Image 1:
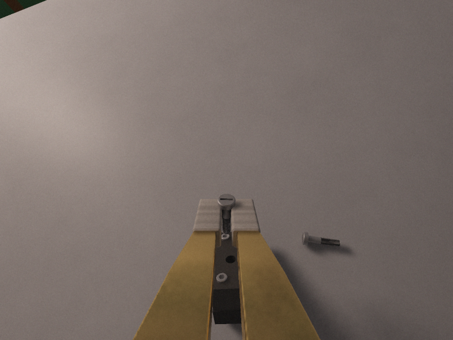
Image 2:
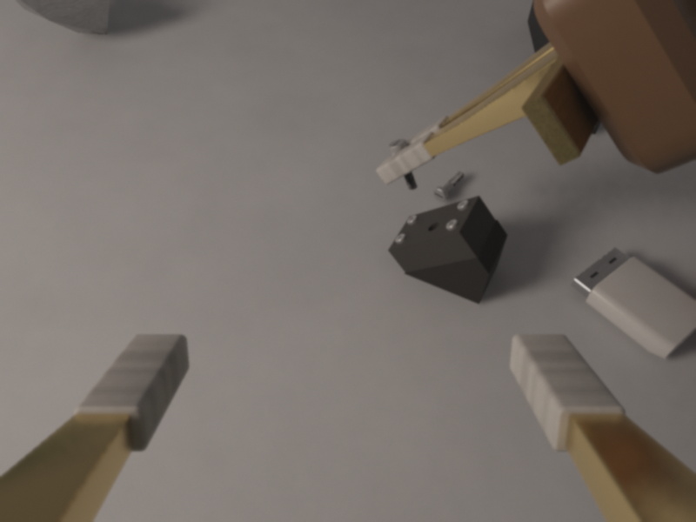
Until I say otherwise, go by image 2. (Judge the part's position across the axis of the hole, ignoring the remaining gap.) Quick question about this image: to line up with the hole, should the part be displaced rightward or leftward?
It should be displaced leftward.

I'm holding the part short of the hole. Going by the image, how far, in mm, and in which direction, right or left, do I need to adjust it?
3 mm, left

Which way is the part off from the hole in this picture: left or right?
right

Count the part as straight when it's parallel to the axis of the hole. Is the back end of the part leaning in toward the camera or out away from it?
toward

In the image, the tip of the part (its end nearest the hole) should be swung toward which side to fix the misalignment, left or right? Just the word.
right

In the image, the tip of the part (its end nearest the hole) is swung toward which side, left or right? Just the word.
left

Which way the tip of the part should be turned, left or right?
It should be turned to the right.

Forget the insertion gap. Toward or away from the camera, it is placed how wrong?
Too much toward the camera
